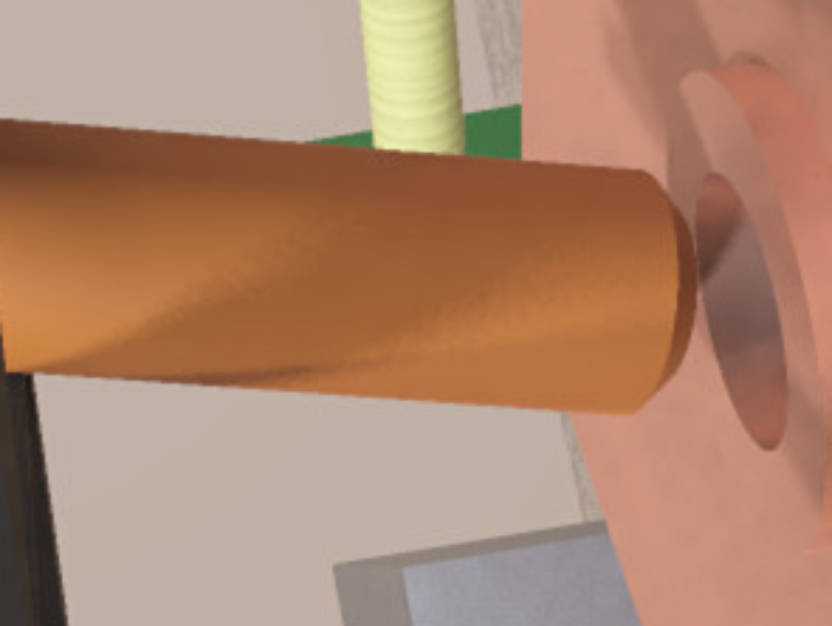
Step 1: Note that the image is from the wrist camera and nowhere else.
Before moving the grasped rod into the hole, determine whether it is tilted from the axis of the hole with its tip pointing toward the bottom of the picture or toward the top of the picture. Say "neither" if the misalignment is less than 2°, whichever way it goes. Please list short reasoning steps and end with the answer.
Tip at (661, 294)
30 mm back along its center line: (181, 258)
If it were straight, that would be at (180, 376)
The difference has a component of 114.5 px toward the top of the picture
At about 16.32 px/mm, that's 114.5 / 16.32 = 7.0 mm
Its rear end leans asin(7.0 / 30) = 13° that way, so its tip points toward the bottom of the picture
=> Down
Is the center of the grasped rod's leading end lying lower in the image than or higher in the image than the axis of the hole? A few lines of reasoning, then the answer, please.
Tip at (661, 294), hole at (739, 310)
Gap along the axis ≈ 3.7 mm
Pushed straight in, it lands at (721, 284)
Its miss has a component of 29.2 px toward the top of the picture
Scale that way ≈ 16.54 px/mm
Offset = 29.2 / 16.54 = 1.8 mm
=> Higher
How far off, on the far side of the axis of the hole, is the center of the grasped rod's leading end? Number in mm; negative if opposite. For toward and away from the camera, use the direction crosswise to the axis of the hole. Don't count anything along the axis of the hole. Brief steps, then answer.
Tip at (661, 294), hole at (739, 310)
Gap along the axis ≈ 3.7 mm
Pushed straight in, it lands at (721, 284)
Its miss has a component of 11.9 px further from the camera
Scale that way ≈ 4.13 px/mm
Offset = 11.9 / 4.13 = 2.9 mm
=> 2.9
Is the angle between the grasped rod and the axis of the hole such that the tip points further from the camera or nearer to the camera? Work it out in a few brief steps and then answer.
If it were straight, the grasped rod would be seen about 78° from end-on
It's seen about 69° from end-on
Its rear end leans 78 - 69 = 9° nearer to the camera, so its tip points further from the camera
=> Further
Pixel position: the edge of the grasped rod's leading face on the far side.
(628, 297)
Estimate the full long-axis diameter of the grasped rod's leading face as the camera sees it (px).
180 px
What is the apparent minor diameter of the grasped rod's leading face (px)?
68 px
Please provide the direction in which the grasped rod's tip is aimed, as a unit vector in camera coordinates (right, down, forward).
[0.99, 0.08, 0.08]
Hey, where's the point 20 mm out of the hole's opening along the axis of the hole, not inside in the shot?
(409, 367)
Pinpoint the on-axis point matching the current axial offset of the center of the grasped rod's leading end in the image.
(677, 321)
